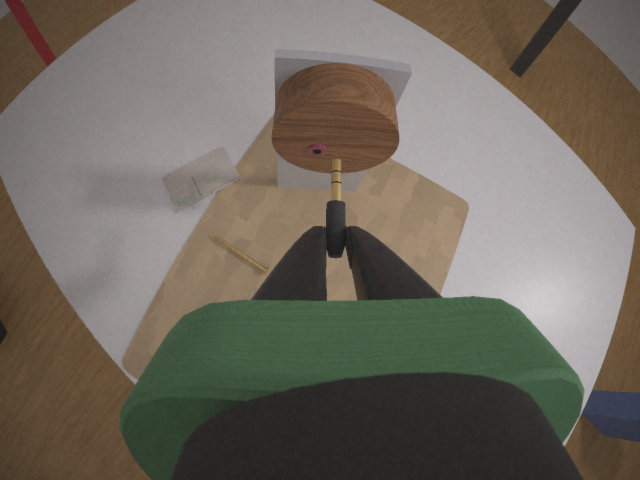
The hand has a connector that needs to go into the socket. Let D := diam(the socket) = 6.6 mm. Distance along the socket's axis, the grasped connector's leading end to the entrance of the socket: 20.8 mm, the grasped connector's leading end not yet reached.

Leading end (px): (336, 160)
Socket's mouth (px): (316, 151)
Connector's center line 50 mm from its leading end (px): (335, 236)
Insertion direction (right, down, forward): [0.02, -0.96, 0.28]
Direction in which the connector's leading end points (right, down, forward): [0.03, -0.96, 0.28]
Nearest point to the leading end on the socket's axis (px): (316, 176)
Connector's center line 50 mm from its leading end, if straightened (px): (336, 236)
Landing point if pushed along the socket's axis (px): (336, 133)

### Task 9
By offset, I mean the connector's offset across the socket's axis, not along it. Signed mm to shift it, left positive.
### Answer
13.2 mm

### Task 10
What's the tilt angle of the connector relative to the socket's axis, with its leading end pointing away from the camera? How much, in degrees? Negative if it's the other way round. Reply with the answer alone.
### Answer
-0.4

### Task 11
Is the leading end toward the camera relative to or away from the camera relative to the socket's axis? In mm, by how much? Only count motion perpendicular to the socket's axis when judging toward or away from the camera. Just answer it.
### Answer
Toward, 23.5 mm

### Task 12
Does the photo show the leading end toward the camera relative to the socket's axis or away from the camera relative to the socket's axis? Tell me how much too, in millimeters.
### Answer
Toward, 23.5 mm

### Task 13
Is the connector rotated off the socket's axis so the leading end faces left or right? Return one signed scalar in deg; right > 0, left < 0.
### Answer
0.4
